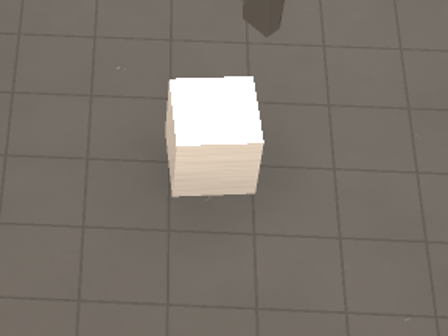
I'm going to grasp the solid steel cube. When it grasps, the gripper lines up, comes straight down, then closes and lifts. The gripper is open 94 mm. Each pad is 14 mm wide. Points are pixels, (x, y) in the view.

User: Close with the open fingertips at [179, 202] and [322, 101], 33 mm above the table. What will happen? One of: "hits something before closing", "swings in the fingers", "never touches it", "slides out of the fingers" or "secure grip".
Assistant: slides out of the fingers
